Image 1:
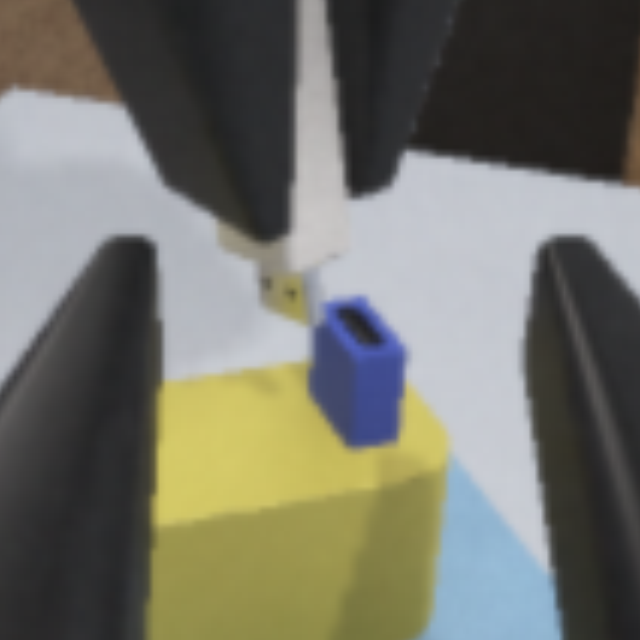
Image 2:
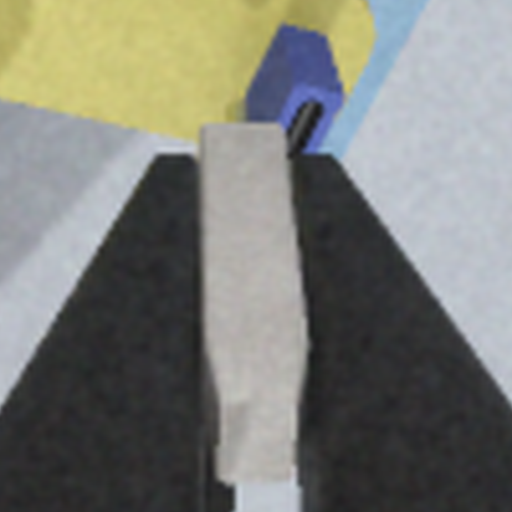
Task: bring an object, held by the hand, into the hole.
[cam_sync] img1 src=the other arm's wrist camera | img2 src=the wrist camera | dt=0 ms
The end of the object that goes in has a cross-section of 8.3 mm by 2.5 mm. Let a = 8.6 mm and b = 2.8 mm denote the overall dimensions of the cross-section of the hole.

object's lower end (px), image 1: [293, 313]
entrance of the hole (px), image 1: [359, 326]
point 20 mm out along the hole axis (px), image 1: [373, 140]
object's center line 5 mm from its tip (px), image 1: [287, 267]
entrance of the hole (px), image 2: [299, 132]
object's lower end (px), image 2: [237, 134]
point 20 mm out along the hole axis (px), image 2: [334, 269]
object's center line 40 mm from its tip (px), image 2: [254, 402]
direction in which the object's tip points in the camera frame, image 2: [0.00, -0.56, 0.83]
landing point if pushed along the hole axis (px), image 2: [234, 118]
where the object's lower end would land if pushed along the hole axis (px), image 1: [291, 337]
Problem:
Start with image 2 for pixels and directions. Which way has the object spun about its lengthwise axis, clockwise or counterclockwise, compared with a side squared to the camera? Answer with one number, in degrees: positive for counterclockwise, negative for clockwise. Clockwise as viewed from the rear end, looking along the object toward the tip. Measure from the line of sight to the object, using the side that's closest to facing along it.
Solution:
-5
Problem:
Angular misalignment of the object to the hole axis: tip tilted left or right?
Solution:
right
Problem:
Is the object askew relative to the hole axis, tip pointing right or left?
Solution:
right
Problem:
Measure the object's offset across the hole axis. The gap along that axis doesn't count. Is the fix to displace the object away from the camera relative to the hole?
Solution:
Yes
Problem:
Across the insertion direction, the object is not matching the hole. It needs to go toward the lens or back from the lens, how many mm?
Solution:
Back from the lens, 4 mm.
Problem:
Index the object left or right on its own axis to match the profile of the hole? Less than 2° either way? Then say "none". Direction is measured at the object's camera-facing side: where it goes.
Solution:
right
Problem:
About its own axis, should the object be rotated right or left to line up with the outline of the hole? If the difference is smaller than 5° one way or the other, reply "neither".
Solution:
right
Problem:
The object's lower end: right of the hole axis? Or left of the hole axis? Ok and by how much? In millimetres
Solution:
left, 6 mm
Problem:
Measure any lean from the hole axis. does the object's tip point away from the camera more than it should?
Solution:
yes
